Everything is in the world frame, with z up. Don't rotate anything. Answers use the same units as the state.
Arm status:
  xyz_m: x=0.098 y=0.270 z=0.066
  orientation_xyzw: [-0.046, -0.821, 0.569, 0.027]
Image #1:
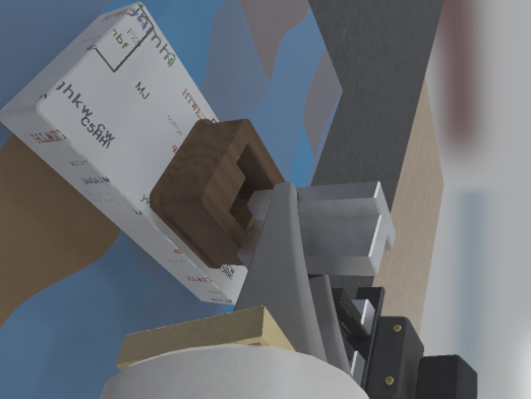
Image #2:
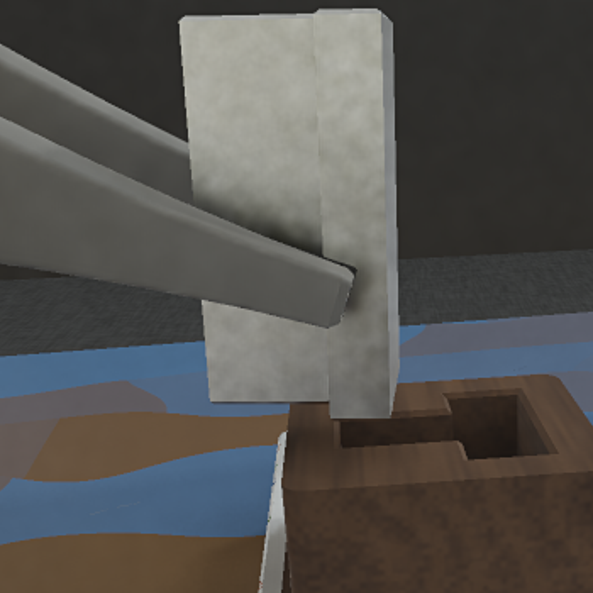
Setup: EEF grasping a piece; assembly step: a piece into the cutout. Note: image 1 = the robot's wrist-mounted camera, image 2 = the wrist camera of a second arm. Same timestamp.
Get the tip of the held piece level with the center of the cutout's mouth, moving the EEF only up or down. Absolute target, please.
x=0.098 y=0.270 z=0.059
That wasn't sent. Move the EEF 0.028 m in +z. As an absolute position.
x=0.098 y=0.270 z=0.094
